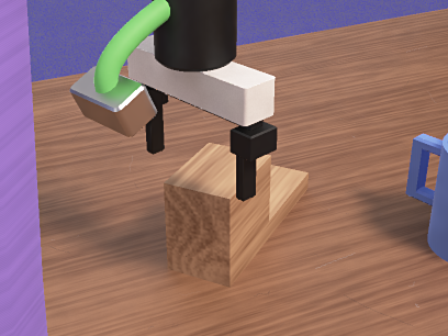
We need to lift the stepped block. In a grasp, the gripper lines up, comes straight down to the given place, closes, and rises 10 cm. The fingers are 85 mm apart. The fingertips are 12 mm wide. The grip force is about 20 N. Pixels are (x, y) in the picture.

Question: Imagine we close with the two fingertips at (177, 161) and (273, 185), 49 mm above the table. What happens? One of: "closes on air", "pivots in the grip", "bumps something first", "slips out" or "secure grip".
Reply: secure grip
